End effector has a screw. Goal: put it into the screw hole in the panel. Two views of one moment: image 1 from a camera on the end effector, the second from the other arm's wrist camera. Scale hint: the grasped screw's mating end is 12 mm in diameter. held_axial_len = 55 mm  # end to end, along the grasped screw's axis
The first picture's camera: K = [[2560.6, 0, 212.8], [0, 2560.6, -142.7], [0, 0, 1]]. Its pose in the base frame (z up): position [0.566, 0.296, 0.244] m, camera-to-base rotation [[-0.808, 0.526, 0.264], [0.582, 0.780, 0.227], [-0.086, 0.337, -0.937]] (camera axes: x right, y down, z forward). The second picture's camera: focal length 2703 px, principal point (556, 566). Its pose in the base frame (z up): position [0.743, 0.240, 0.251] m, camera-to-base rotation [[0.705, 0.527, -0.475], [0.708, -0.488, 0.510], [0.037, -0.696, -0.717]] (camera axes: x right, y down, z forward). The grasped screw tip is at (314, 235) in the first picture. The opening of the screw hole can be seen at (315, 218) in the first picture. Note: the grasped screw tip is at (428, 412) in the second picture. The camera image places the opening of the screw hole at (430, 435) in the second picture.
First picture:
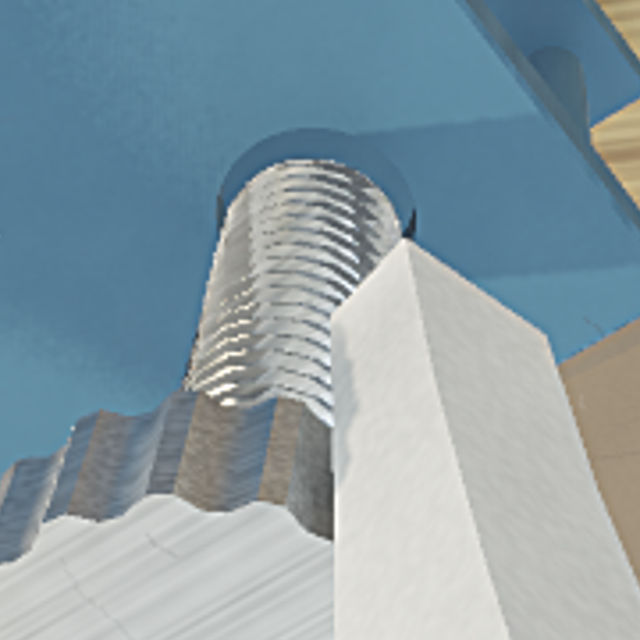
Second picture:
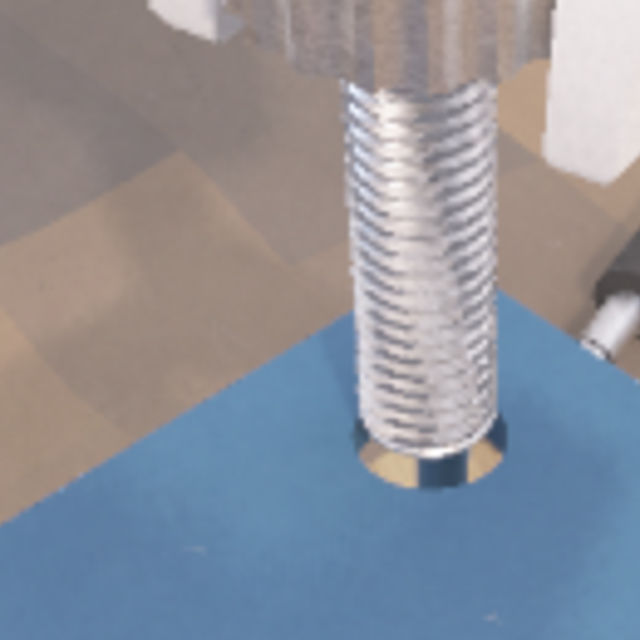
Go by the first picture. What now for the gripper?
Swing the screw's back end 2° right, pivoting on its leading end. Then guide it straight in.

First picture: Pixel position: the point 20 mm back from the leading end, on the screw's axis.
(284, 388)

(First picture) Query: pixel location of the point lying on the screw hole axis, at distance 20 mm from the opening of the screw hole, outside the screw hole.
(299, 375)

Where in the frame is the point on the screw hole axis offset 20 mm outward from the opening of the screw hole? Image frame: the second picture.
(431, 254)

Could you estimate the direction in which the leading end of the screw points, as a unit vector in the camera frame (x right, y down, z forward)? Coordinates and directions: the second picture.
[-0.01, 0.67, 0.75]

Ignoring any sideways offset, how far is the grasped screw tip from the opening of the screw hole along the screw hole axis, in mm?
2.7 mm

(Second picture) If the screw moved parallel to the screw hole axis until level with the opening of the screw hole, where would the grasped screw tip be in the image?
(428, 435)

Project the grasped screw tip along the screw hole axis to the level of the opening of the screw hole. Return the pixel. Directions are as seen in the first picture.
(316, 216)

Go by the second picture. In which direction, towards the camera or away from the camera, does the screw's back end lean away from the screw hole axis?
Towards

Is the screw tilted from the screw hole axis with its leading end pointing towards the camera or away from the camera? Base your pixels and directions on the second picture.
Away
